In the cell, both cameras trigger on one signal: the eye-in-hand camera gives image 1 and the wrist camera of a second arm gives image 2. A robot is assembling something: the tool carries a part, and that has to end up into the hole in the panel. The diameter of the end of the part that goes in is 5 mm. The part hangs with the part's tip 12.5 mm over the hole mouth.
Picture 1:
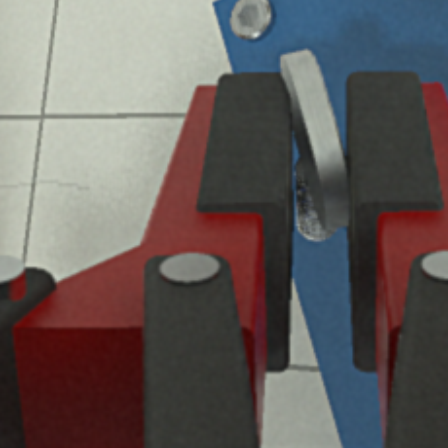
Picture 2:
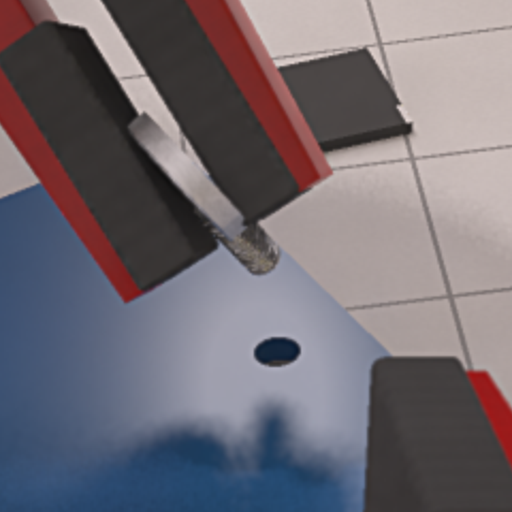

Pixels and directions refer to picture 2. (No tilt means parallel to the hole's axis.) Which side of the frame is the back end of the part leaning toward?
Left
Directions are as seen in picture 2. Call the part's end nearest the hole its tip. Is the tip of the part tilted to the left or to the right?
The tip is tilted to the right.
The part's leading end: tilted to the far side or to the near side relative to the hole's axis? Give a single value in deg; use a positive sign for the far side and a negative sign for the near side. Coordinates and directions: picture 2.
20
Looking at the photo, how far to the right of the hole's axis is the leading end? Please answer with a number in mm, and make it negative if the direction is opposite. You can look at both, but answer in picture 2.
-1
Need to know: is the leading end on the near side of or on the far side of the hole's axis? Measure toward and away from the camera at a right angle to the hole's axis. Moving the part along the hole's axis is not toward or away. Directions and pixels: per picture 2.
far side
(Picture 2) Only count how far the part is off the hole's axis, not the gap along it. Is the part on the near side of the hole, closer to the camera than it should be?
No
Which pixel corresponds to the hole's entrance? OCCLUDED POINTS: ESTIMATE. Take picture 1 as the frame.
(361,213)
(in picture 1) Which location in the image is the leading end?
(317,222)
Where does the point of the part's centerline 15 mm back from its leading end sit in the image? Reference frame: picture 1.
(317,163)
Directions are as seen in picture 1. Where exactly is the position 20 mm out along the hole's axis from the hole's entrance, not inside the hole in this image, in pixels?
(286,184)
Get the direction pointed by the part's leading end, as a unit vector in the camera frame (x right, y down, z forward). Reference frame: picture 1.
[0.01, 0.44, 0.90]
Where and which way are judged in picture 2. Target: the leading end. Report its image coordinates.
(263,259)
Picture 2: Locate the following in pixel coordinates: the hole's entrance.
(277,351)
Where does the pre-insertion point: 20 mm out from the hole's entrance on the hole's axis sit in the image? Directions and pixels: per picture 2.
(266,224)
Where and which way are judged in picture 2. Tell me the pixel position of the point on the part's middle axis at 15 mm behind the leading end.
(208,199)
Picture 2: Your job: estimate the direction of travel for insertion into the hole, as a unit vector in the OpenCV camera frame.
[0.12, 0.71, 0.69]
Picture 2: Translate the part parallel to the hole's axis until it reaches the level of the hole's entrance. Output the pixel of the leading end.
(270,337)
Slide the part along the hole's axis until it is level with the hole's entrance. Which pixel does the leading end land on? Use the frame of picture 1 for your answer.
(363,238)
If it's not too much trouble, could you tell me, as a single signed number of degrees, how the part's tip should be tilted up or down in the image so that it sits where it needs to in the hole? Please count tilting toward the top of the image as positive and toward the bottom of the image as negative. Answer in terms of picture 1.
+24°
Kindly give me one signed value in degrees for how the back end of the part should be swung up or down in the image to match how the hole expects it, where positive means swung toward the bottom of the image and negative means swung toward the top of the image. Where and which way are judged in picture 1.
+24°
